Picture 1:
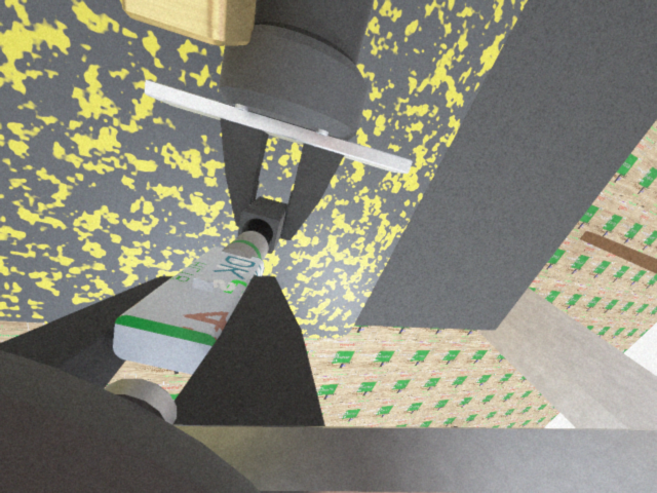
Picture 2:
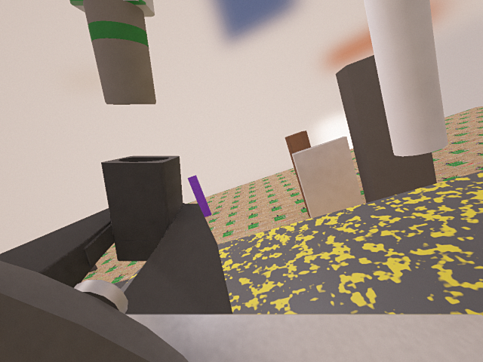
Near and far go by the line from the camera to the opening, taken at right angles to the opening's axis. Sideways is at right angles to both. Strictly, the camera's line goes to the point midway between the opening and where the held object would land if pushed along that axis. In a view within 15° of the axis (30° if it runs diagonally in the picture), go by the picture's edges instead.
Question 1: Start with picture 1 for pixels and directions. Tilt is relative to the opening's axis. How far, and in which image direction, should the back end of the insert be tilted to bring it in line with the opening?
2.1° to the left
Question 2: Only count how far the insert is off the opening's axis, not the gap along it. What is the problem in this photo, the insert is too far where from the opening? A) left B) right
B
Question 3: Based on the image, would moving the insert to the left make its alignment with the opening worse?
No
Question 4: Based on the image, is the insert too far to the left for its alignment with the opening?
No
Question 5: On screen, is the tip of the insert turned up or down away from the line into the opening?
down
